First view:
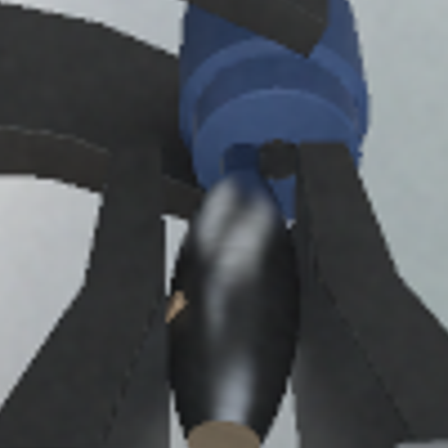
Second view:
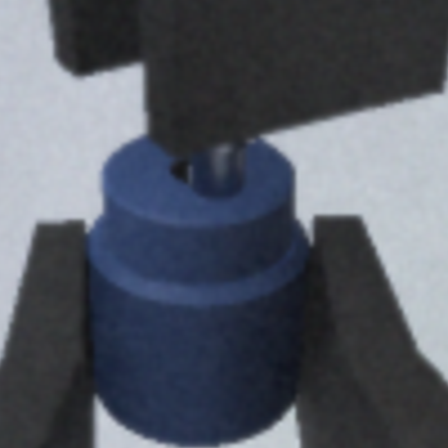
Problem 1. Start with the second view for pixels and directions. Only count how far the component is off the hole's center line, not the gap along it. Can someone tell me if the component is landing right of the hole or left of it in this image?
It's landing right of it.
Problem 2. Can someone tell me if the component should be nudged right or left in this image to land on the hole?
It should be nudged left.
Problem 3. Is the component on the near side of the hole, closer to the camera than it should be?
Yes
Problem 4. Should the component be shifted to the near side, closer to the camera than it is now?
No
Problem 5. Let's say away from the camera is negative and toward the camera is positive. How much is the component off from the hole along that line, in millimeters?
+2.9 mm
